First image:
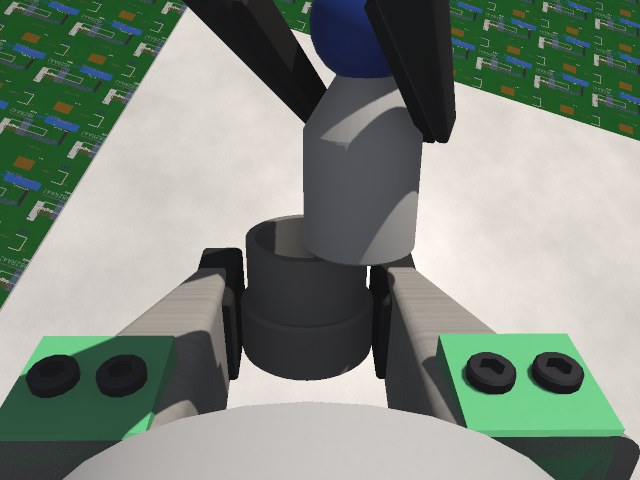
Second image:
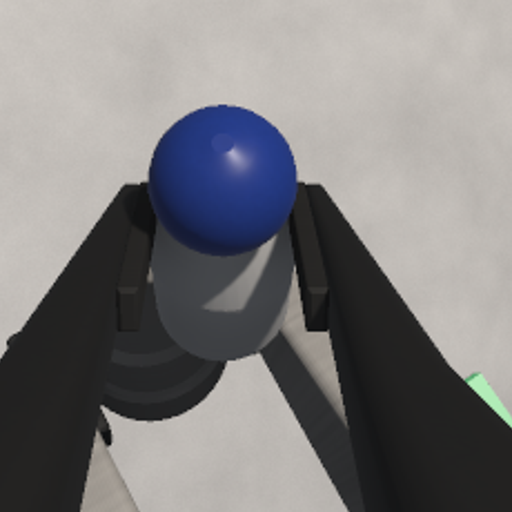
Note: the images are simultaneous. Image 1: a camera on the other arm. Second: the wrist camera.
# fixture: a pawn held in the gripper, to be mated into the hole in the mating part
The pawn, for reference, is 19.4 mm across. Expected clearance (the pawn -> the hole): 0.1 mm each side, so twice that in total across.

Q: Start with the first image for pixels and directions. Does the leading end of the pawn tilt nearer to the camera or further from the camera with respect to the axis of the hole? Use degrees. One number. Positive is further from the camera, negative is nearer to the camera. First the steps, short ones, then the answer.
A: Leading end at [358, 243]
30 mm back along its center line: [365, 66]
If it were straight, that would be at [365, 66]
The difference has a component of 0.0 px nearer to the camera
At about 0.8 px/mm, that's 0.0 / 0.8 = 0.0 mm
Its back end leans asin(0.0 / 30) = 0° that way
=> 0
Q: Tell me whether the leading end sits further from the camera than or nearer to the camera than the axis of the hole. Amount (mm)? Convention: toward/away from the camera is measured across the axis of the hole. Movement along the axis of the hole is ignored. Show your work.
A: The first image: leading end at [358, 243], hole at [306, 236]
The second image: leading end at [222, 295], hole at [143, 287]
Let g be the gap along the axis, d the offset away from the first image's camera, and s the offset to the right in the first image
s ≈ 9.5 mm
In the first image it looks -1.3 mm out along the axis: 0.92 g + 0.39 d - 0.02 s = -1.3
In the second image it looks -3.4 mm out along the axis: 0.37 g + 0.89 d + 0.26 s = -3.4
Solving: g = 1.9 mm, d = -7.4 mm
=> 7.4 mm nearer
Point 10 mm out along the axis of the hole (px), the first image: [306, 185]
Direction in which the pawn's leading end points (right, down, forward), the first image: [0.00, 0.92, 0.40]
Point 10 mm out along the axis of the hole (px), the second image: [138, 261]
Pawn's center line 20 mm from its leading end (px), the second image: [222, 238]
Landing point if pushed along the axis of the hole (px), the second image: [222, 300]
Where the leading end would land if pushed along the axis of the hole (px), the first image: [358, 252]
